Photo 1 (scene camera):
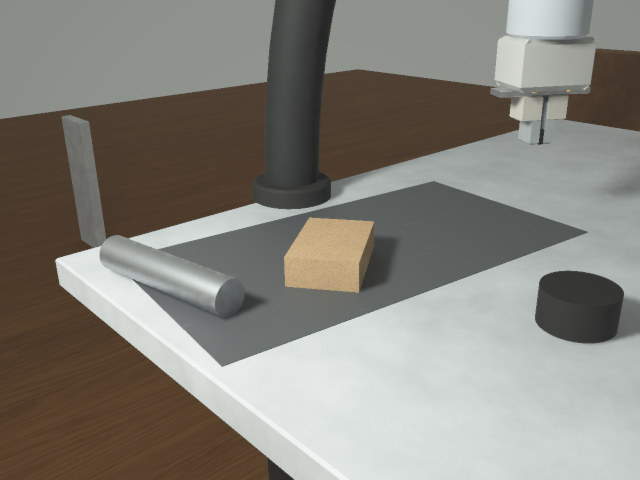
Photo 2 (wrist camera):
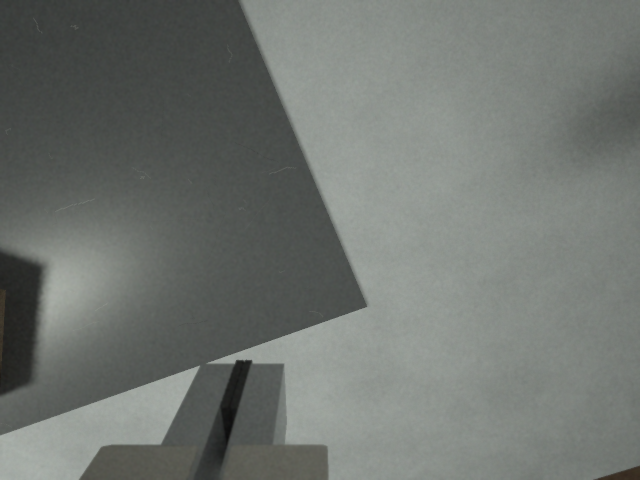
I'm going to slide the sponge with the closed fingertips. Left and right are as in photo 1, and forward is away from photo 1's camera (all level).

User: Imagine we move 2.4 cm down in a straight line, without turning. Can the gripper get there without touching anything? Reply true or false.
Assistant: true
